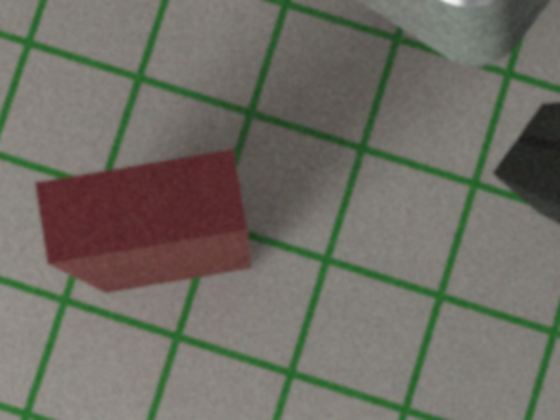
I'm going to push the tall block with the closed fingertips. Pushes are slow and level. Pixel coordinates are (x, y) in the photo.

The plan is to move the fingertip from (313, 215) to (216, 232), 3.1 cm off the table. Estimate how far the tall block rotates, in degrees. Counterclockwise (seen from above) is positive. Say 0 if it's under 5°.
0
